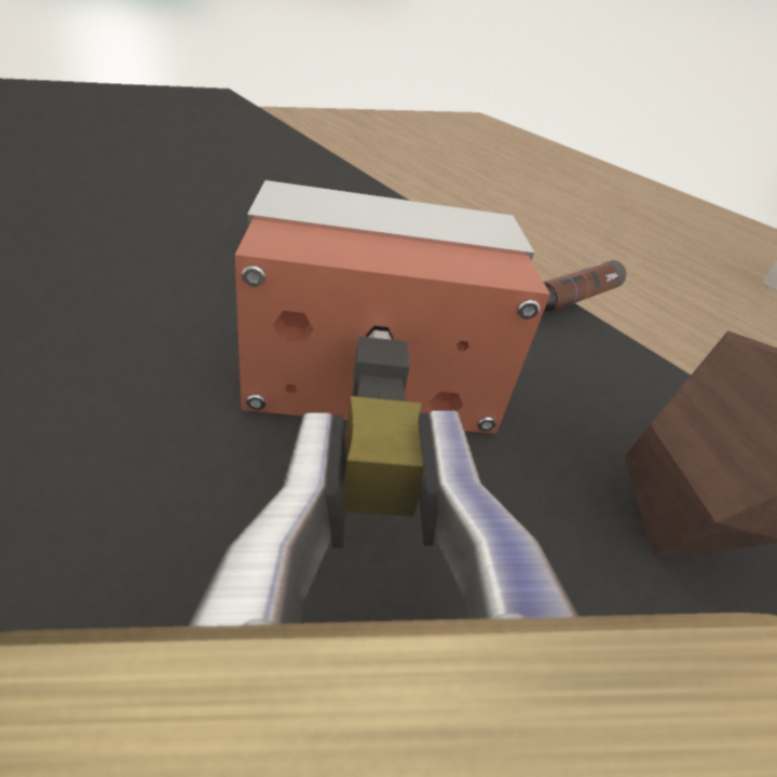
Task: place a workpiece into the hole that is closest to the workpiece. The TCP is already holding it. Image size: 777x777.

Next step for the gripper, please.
It's lined up and straight, so guide it straight in.
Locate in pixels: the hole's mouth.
(379, 336)
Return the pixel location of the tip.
(379, 340)
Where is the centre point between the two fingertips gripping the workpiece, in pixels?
(381, 440)
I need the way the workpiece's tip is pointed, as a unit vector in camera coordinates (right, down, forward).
[-0.02, -0.63, 0.78]
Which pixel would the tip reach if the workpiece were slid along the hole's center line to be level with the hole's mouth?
(379, 336)
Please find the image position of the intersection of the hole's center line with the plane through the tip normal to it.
(379, 340)
